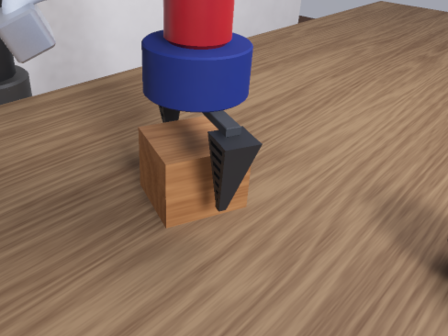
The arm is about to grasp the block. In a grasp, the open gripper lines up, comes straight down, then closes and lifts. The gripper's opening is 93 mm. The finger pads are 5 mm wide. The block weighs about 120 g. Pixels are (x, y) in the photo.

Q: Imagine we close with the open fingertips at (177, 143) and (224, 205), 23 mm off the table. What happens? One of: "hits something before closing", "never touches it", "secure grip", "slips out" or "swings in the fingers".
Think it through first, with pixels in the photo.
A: Way in: clear.
The fingers overlap it by 30 mm from their tips.
Width at the pads: 58 mm
Once gripped, the pads press on it head-on.
Weight: about 120 g
Center of mass: (192, 167), 4 mm horizontally from the middle of where it's gripped
The pads can hold that.
Answer: secure grip
